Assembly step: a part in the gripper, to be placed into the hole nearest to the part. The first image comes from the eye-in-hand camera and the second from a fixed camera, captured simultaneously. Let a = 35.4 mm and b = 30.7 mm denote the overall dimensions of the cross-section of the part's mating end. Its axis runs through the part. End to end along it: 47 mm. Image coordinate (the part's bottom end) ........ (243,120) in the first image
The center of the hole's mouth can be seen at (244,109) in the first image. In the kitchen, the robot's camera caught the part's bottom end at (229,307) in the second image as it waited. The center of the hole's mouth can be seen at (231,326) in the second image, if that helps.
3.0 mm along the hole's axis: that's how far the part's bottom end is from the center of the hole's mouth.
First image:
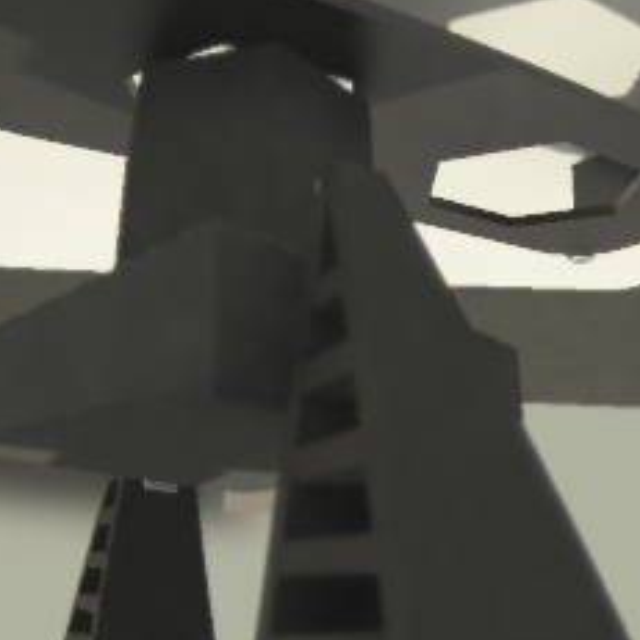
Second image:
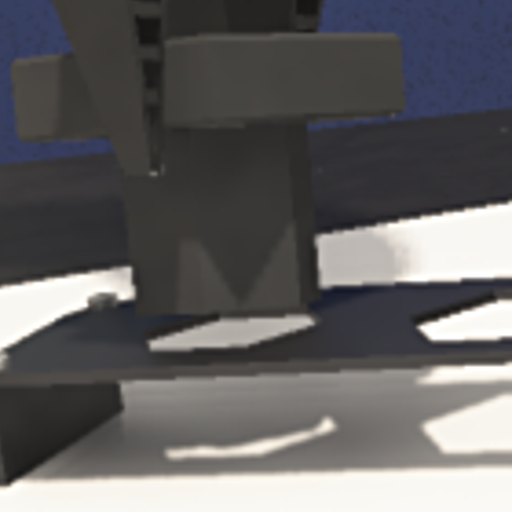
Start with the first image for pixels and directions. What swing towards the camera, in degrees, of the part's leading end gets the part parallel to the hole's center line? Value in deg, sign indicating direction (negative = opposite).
9
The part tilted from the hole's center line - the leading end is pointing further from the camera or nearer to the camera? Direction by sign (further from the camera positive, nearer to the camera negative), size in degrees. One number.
9
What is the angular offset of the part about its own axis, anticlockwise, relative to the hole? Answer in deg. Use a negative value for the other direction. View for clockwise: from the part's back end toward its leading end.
-21
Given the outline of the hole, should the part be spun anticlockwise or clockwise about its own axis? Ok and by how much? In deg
Anticlockwise, 21 deg
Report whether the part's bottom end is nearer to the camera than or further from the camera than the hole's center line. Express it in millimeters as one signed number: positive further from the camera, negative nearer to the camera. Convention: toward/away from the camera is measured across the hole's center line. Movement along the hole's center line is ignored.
-3
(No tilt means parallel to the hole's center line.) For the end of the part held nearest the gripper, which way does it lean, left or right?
right
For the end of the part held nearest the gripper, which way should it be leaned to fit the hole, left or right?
left
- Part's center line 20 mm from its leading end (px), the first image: (239,251)
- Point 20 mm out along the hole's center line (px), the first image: (231,242)
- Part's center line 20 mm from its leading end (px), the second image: (219,196)
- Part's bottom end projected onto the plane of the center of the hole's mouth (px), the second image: (232,323)
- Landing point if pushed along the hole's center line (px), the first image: (245,101)
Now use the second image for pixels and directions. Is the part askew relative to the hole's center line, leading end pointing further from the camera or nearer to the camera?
Nearer
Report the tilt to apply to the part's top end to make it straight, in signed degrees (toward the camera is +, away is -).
+9°
